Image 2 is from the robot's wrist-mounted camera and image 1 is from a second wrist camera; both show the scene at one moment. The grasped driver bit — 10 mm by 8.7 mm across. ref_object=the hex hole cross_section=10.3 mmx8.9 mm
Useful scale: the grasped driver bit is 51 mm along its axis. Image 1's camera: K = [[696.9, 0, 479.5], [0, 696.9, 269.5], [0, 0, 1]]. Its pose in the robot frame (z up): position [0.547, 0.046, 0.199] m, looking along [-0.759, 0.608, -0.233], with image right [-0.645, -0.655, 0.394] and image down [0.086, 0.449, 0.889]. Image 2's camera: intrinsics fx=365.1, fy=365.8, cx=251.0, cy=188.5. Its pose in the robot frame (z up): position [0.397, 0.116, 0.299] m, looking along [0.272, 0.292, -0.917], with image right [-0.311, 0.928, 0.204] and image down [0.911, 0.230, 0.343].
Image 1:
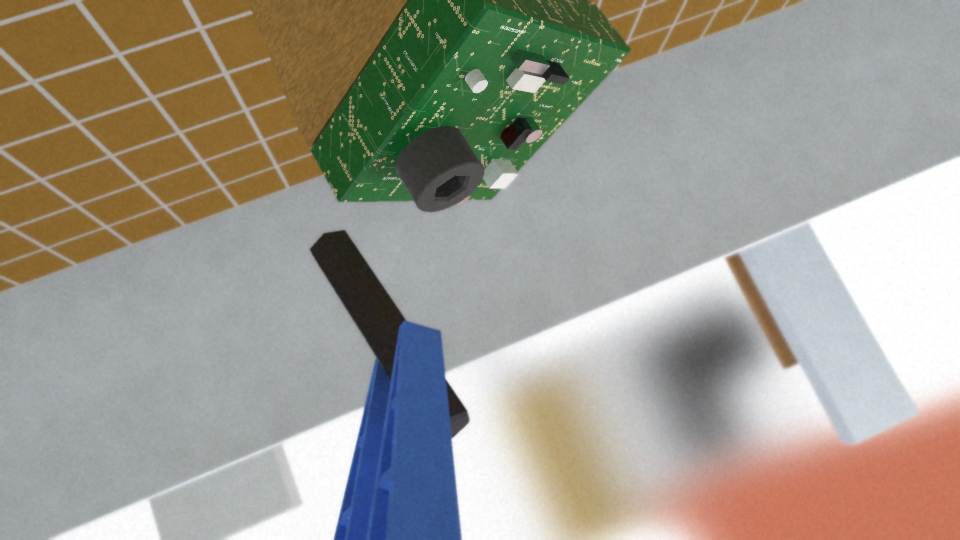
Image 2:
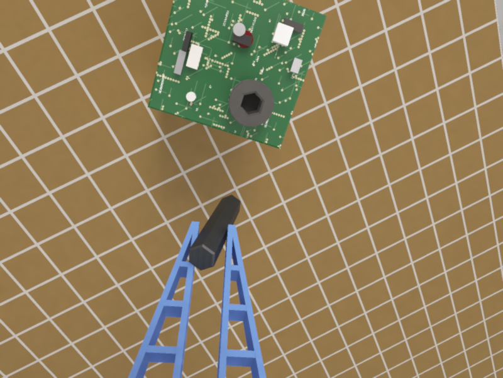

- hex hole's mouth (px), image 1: (451, 188)
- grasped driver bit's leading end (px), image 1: (329, 244)
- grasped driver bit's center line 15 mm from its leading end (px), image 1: (360, 292)
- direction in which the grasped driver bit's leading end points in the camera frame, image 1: [-0.54, -0.69, 0.48]
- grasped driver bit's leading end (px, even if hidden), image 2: (231, 204)
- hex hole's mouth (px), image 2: (251, 103)
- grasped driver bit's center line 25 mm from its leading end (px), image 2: (218, 226)
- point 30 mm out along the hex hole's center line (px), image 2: (256, 110)
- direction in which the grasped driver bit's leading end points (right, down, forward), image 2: [0.14, -0.31, 0.94]
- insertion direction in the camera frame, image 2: [-0.06, -0.30, 0.95]
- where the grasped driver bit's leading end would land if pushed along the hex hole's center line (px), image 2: (230, 195)
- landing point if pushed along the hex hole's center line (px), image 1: (306, 200)

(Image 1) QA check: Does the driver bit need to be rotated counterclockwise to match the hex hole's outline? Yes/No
No

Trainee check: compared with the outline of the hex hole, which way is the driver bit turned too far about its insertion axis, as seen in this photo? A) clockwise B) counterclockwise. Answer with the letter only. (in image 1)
B

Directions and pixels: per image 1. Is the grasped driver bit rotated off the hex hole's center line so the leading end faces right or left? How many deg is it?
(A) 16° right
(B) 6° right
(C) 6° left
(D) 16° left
C

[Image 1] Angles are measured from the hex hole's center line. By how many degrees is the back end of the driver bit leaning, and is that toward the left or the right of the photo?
6°, toward the right.

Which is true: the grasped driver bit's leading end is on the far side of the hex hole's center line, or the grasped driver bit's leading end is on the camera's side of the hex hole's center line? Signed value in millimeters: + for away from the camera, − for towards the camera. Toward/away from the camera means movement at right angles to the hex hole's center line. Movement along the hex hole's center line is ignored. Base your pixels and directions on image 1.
-31.6

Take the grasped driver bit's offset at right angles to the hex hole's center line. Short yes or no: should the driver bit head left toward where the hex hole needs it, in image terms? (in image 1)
No

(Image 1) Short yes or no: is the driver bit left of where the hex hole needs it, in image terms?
Yes

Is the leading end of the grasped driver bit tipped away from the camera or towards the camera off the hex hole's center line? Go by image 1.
away
